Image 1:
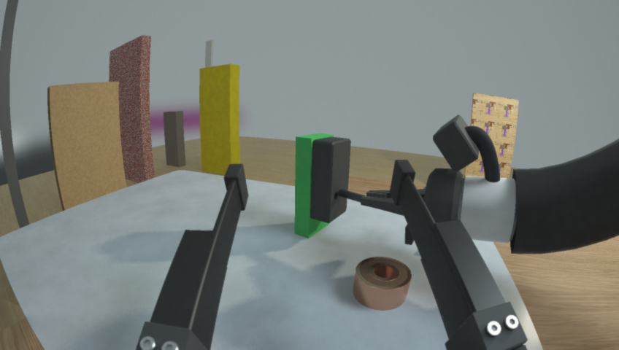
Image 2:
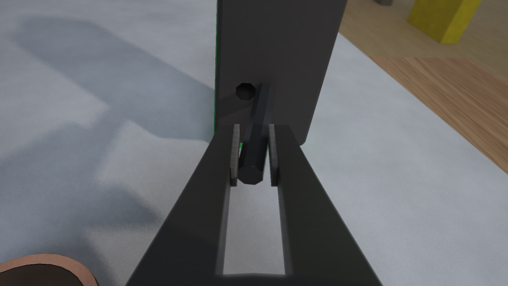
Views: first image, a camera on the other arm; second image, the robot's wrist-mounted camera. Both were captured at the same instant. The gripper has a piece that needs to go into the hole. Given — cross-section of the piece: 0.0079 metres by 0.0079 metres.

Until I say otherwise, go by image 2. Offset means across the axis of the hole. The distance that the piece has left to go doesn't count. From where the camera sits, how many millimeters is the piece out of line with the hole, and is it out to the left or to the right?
8.5 mm, to the right
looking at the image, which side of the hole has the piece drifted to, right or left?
right
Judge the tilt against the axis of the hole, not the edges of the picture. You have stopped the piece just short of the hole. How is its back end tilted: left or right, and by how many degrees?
Left, 9°
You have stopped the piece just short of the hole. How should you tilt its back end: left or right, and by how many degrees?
Right, 9°
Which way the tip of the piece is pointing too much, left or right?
It points too much to the right.
